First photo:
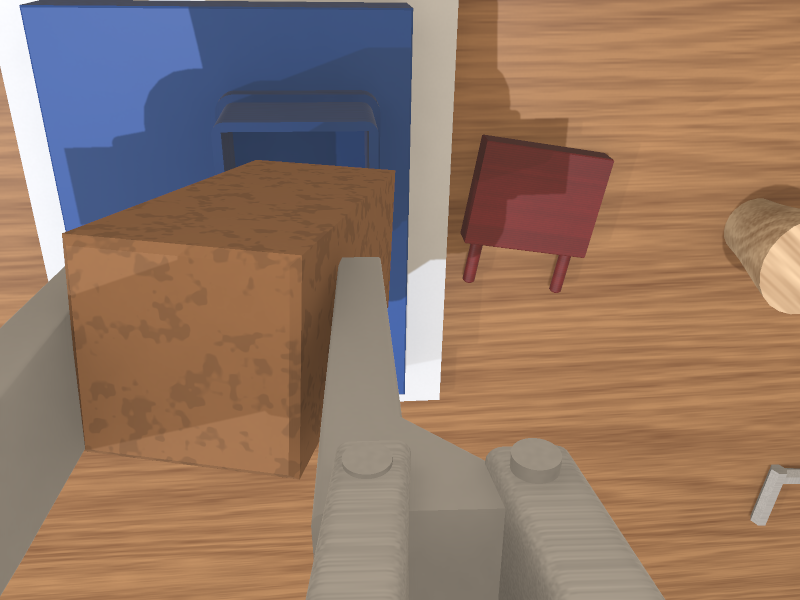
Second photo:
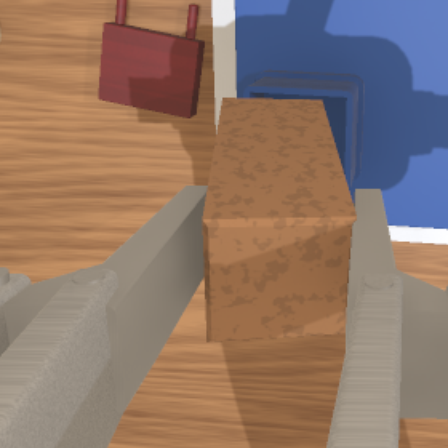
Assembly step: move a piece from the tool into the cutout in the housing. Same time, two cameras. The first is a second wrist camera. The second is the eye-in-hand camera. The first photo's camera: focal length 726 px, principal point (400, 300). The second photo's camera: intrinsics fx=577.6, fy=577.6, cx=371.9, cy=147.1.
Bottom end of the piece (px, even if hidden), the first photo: (324, 233)
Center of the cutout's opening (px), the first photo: (299, 201)
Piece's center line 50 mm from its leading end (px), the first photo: (251, 300)
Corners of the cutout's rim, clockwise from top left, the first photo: (220, 132), (369, 131), (369, 264), (233, 267)
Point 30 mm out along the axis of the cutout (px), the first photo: (294, 249)
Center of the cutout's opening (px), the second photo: (297, 142)
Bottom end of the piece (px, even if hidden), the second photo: (272, 142)
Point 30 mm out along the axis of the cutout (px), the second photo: (279, 166)
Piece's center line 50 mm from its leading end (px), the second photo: (276, 219)
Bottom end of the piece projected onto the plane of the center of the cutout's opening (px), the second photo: (280, 132)
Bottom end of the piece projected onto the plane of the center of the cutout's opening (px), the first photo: (324, 213)
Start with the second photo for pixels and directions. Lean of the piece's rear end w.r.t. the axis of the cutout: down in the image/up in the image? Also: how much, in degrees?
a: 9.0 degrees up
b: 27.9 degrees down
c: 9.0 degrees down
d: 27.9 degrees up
c
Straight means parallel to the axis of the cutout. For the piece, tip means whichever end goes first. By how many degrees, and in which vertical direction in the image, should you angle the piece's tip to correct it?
9.0° down
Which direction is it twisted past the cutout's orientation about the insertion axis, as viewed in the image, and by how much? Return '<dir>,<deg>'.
clockwise,1.9
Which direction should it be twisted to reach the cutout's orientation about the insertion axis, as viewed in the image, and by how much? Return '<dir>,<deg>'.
counterclockwise,1.9
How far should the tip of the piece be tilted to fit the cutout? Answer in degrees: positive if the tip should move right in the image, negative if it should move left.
+13.6°
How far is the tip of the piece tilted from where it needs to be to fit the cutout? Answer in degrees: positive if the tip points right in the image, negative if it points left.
-13.6°
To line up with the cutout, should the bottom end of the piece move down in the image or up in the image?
Down
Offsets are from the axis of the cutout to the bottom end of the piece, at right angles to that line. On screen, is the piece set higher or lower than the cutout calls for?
higher
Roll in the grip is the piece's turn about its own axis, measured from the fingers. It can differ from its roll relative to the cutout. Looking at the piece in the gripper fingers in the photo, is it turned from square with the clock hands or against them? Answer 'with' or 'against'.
with
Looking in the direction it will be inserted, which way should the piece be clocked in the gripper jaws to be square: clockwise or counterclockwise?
Counterclockwise
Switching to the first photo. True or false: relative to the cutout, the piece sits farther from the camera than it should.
True
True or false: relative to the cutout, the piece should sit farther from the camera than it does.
False
